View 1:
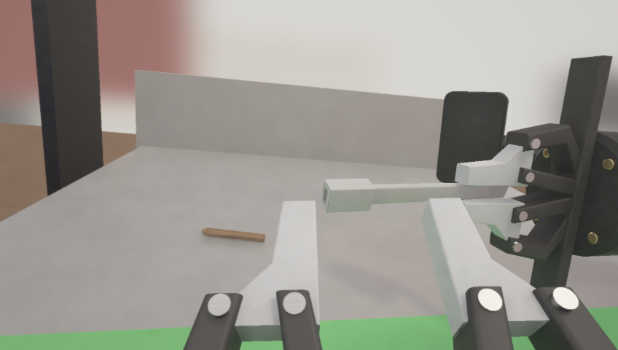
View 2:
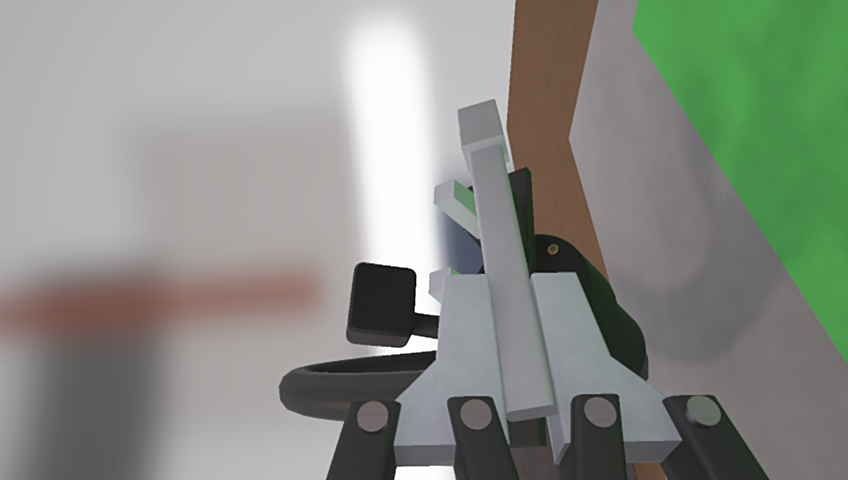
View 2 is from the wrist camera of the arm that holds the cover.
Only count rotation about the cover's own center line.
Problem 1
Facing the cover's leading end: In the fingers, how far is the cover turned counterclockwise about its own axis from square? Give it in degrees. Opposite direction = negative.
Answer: -17

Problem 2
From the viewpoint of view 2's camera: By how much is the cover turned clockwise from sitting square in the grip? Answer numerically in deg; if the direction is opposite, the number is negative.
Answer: -17
